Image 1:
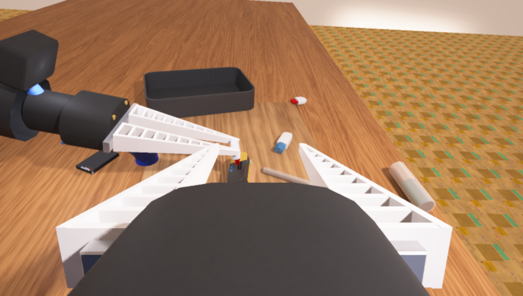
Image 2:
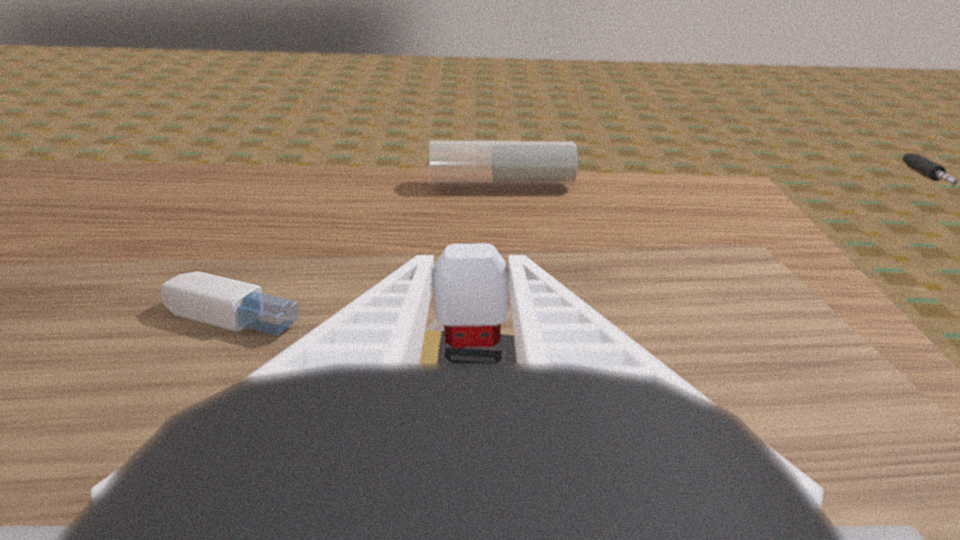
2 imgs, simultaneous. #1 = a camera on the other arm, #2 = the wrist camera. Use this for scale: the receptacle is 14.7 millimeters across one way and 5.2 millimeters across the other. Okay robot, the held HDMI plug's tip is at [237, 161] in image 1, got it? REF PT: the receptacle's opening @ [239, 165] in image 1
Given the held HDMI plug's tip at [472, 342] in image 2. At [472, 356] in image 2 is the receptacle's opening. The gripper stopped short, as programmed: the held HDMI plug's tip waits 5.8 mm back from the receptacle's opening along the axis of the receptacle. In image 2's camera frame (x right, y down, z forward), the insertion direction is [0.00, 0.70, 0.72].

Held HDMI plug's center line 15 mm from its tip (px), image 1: [235, 151]
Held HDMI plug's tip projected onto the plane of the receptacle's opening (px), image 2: [473, 356]
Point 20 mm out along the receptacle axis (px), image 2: [472, 304]
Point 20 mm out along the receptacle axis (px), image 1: [233, 152]
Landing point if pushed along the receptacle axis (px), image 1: [239, 165]
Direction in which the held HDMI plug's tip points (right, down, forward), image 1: [0.13, 0.84, 0.53]
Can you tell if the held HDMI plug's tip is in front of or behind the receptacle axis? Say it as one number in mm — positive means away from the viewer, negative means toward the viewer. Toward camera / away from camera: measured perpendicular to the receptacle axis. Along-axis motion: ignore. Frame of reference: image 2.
+0.1
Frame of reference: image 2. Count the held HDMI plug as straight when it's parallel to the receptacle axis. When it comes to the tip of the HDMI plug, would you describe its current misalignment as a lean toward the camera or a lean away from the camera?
Toward
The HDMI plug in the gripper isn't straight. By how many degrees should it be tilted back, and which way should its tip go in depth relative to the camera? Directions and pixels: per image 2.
10°, tip away from the camera
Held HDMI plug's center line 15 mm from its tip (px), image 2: [471, 294]
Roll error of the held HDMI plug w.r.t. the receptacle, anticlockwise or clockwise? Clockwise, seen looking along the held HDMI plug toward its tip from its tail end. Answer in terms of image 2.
Anticlockwise
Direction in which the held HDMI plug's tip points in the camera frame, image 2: [0.02, 0.81, 0.58]
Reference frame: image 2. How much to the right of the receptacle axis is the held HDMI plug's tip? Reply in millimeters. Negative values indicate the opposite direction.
0.0
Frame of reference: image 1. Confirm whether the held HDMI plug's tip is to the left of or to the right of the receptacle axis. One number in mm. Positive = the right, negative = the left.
+0.1
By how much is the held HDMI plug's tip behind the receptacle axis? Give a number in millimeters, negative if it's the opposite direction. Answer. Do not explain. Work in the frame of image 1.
0.0
